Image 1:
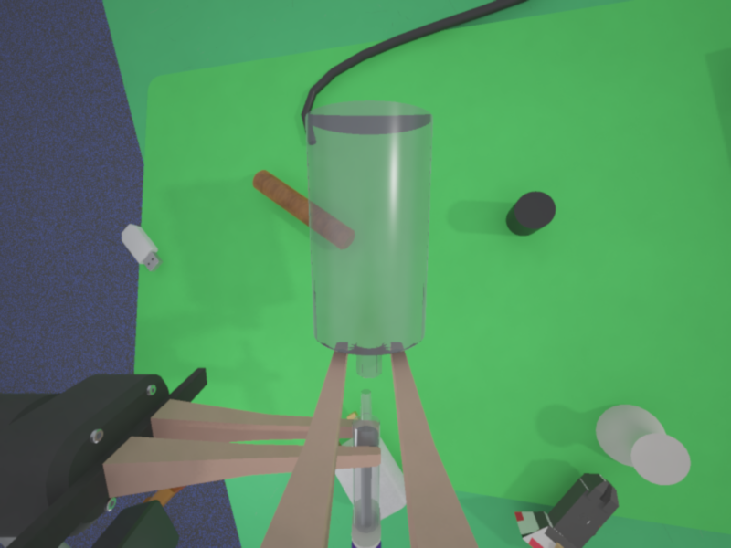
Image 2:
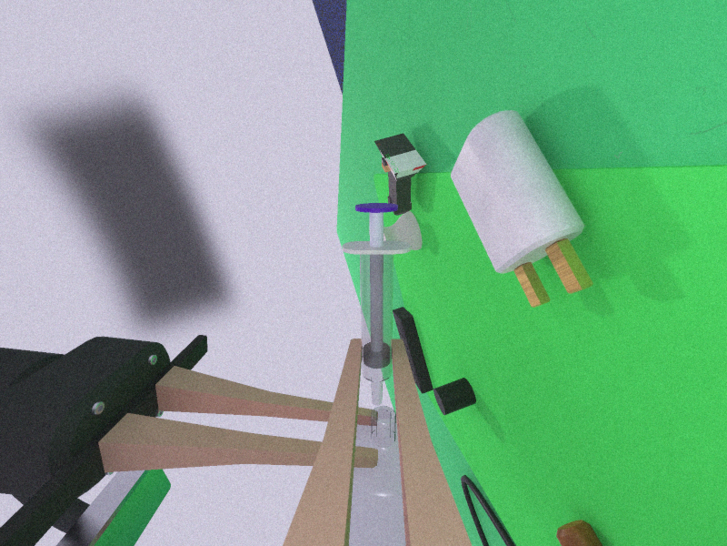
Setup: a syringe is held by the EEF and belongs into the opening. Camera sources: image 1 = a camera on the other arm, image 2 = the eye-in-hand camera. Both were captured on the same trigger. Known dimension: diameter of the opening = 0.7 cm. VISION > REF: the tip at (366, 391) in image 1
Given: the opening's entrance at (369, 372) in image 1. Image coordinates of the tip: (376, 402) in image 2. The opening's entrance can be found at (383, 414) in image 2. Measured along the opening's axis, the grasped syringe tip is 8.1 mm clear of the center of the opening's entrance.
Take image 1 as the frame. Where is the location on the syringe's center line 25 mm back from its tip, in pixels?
(366, 439)

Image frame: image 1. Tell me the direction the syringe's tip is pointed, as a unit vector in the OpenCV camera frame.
[0.00, -0.98, -0.20]

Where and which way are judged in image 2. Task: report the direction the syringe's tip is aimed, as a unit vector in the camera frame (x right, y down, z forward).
[0.01, 0.95, 0.33]

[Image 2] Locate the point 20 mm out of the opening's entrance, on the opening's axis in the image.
(383, 378)

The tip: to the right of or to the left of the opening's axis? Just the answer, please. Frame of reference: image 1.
Left

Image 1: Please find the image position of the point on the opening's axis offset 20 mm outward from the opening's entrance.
(369, 410)

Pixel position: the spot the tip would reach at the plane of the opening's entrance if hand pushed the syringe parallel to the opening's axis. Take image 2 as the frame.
(376, 416)

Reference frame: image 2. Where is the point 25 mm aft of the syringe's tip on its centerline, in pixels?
(376, 354)

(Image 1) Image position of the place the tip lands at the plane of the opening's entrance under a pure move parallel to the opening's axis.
(366, 375)

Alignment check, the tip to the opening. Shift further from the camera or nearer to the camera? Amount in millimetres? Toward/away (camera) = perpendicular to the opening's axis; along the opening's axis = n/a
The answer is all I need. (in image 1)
3.1 mm further

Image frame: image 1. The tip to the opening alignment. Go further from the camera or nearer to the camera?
Further
